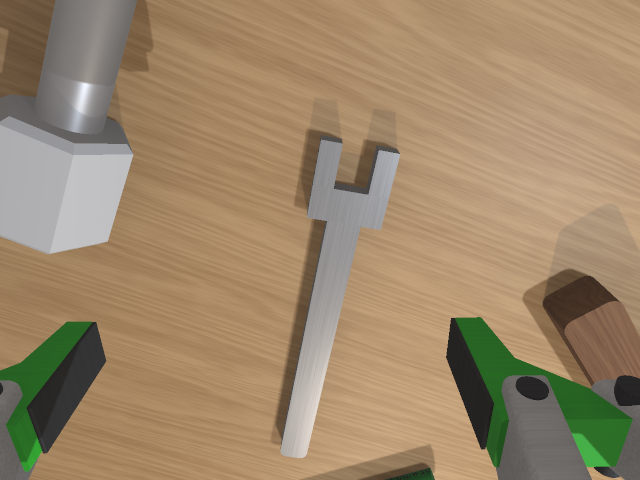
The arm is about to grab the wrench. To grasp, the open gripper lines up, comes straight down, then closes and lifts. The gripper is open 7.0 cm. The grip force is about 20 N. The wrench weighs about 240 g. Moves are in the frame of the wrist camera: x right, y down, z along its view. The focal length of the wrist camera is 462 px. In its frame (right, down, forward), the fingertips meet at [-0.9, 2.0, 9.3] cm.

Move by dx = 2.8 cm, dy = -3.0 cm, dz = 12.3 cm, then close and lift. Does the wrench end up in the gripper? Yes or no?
Yes
